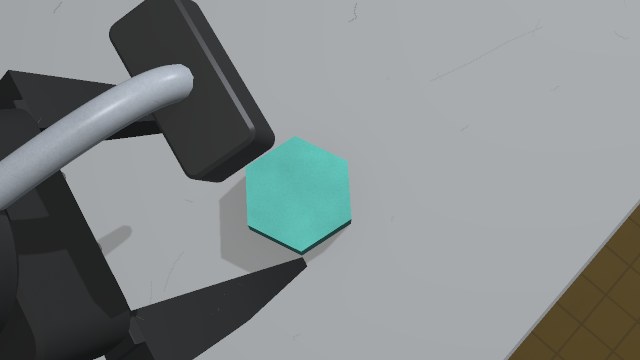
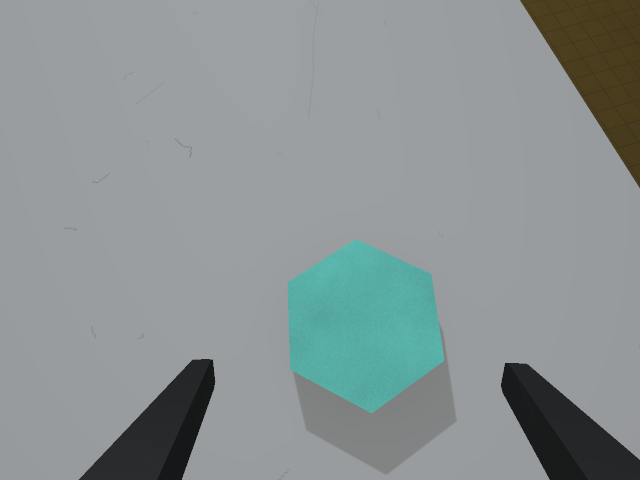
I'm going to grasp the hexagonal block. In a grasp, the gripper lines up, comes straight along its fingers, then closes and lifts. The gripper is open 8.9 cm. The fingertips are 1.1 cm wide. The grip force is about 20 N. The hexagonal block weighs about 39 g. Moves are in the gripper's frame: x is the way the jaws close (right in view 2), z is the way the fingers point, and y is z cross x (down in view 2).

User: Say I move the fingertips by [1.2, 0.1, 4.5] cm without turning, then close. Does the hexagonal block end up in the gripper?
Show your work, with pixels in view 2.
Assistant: Open fingertips: [270, 301] and [487, 304]
Their height above the table: 1.1 cm
Way in: clear.
The fingers overlap it by 0.8 cm from their tips.
Width at the pads: 5.9 cm
Once gripped, the pads press on it head-on.
Weight: about 39 g
Center of mass: [361, 322]
The pads can hold that.
Answer: Yes.
